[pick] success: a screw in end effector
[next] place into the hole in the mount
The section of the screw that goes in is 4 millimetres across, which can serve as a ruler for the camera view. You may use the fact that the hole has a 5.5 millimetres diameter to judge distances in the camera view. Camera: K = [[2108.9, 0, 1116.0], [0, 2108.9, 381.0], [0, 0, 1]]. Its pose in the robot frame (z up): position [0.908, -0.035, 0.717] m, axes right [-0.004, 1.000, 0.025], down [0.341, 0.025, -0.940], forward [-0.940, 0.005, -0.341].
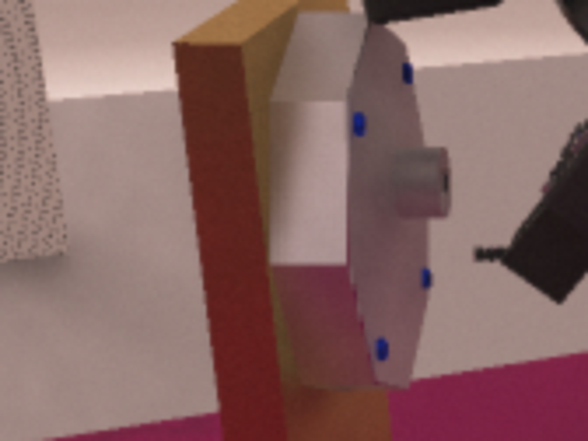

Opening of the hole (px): [444, 182]
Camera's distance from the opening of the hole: 50.2 cm
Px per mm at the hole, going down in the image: 4.4
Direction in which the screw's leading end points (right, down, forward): [-0.97, -0.01, -0.22]
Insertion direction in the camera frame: [-0.99, 0.02, -0.12]
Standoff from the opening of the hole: 4.8 mm
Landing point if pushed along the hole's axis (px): [452, 254]

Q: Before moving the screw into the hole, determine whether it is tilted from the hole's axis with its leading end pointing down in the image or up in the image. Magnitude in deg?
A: Can't tell exactly from this view: somewhere between 22° up and 7° down. I'd look again from closer, or from another side.

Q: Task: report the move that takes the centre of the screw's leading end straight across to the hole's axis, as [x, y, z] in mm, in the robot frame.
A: [1.5, 0.2, 17.3]

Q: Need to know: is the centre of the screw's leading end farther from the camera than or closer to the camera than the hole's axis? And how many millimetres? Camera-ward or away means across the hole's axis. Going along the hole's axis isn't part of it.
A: Hard to tell from this view: probably between 4.0 mm farther and 21.0 mm farther. A closer look or another angle would help.

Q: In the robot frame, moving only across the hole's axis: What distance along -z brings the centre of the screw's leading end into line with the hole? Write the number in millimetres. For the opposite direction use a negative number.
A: -17.3

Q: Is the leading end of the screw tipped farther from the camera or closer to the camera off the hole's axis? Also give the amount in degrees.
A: Hard to tell from this view: somewhere between 23° closer and 21° farther. A closer look or another angle would help.

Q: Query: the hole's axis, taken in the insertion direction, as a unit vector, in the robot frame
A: [0.12, -0.99, 0.00]
